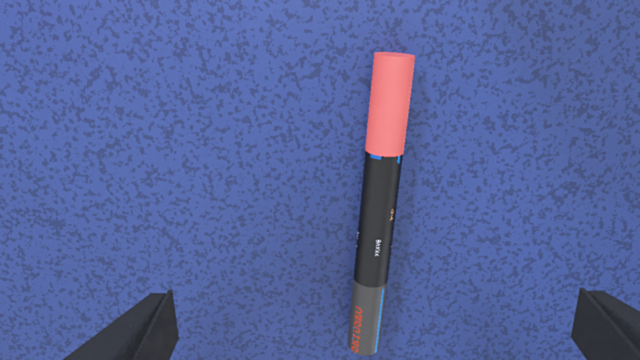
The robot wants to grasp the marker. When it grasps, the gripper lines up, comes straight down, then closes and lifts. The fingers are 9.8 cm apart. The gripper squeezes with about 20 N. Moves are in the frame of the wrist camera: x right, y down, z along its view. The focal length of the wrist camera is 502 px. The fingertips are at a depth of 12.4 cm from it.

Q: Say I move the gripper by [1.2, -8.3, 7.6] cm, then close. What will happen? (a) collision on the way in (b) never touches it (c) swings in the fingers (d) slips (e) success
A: e
